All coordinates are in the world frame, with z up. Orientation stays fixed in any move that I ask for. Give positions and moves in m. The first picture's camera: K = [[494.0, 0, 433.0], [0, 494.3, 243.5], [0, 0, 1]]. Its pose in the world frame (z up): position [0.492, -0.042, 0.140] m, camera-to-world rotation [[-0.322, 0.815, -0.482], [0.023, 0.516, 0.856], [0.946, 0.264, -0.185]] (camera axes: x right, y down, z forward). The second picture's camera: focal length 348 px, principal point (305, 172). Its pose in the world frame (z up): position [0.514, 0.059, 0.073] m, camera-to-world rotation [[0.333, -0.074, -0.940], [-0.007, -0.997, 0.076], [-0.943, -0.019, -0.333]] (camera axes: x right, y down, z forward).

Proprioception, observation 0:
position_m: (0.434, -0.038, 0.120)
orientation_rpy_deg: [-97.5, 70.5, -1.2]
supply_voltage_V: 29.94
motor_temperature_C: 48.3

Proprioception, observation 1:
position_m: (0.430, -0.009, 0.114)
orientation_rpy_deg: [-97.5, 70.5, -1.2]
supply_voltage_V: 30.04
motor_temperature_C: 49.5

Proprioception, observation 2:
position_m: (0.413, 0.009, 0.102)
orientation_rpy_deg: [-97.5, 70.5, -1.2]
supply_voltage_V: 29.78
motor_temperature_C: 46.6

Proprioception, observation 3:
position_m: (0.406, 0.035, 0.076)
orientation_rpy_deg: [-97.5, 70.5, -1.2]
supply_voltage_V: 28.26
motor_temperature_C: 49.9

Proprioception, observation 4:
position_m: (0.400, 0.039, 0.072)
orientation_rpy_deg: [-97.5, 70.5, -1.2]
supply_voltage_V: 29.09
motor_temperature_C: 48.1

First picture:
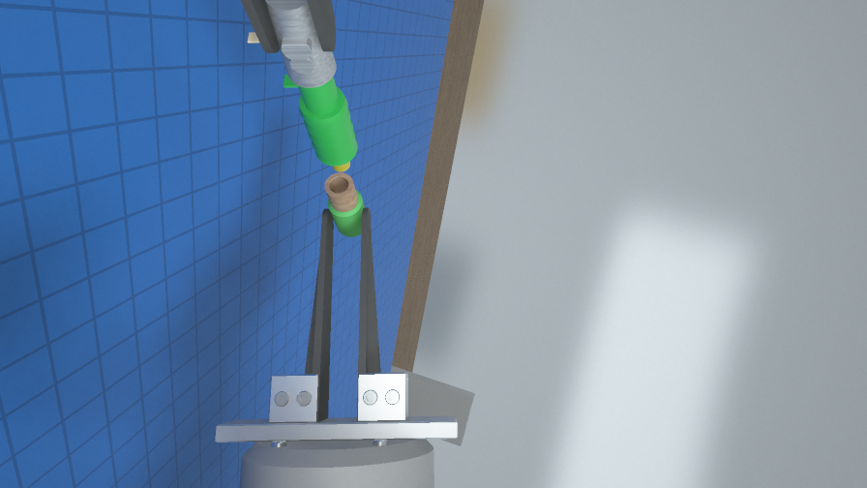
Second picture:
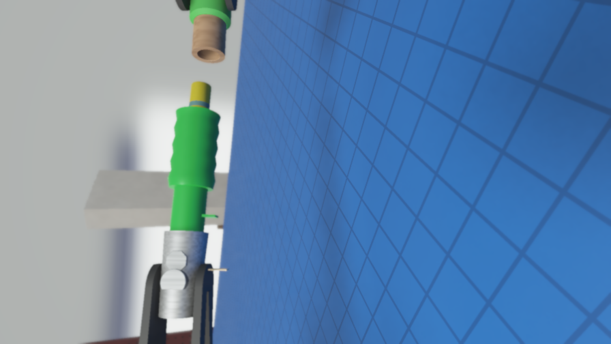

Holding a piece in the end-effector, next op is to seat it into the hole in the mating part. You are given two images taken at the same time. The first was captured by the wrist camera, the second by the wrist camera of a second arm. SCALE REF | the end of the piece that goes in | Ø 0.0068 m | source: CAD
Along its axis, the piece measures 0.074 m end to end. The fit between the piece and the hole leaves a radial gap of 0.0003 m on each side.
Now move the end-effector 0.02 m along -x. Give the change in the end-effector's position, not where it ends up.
(-0.020, 0.000, 0.000)
